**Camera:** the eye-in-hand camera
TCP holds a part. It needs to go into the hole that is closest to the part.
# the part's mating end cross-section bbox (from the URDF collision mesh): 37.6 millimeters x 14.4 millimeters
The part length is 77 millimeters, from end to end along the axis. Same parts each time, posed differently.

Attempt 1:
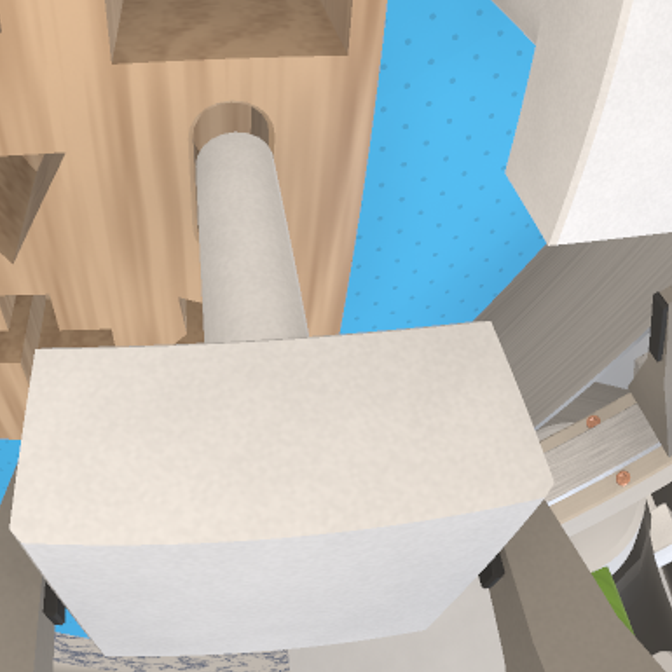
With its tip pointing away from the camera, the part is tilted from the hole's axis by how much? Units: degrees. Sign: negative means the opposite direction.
0

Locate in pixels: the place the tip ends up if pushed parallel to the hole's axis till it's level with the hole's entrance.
(231, 185)

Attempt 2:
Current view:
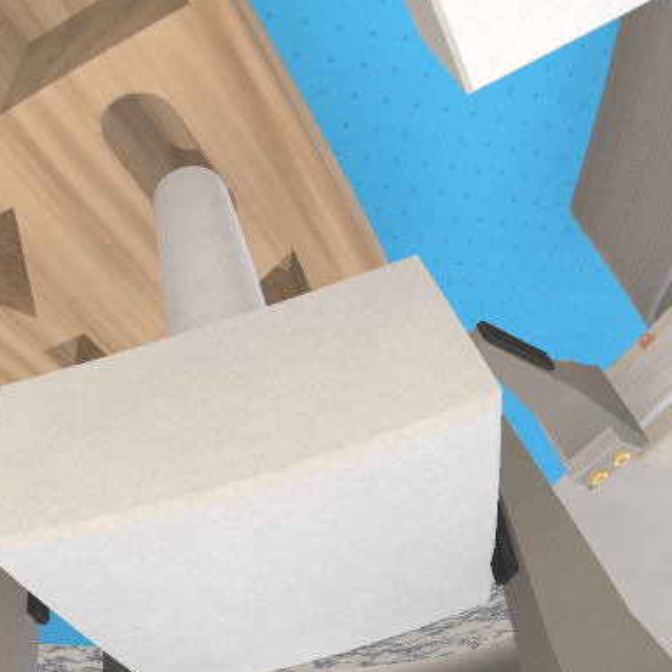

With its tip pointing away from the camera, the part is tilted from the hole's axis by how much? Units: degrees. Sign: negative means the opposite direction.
6

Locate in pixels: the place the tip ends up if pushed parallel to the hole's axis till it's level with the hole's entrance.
(205, 213)

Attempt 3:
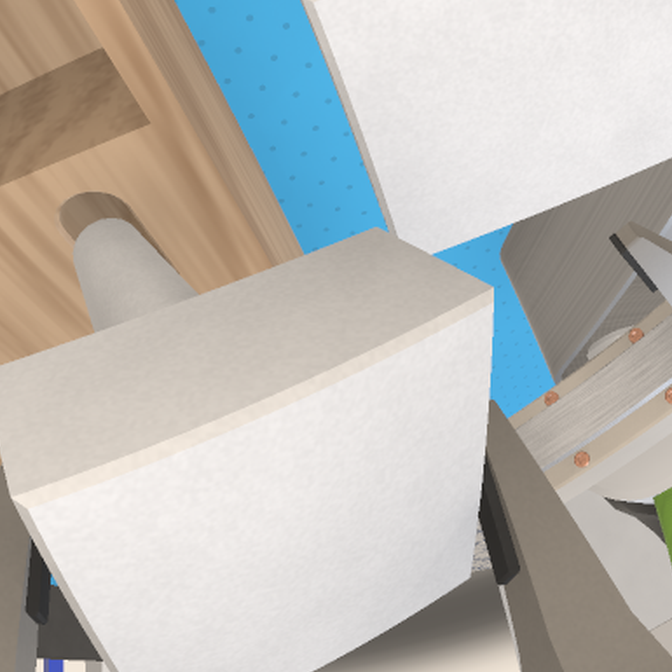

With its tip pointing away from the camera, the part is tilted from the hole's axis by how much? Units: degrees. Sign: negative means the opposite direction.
28

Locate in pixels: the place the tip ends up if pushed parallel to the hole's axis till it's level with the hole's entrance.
(120, 254)
